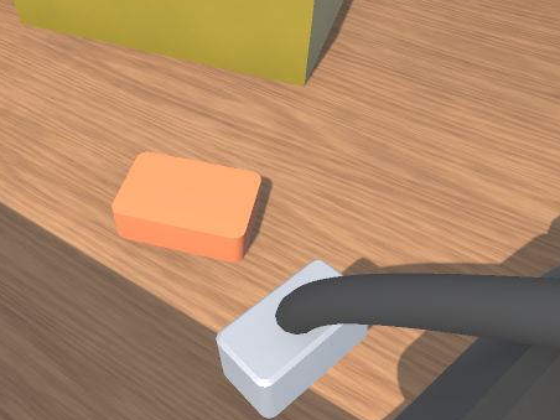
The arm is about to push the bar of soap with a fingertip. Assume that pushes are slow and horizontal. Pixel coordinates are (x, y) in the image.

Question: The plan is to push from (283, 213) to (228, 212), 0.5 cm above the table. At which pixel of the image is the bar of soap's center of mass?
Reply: (188, 204)

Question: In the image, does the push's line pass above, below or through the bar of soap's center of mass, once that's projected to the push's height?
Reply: Through it

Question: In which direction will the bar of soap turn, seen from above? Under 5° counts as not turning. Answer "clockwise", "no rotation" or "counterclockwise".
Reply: no rotation
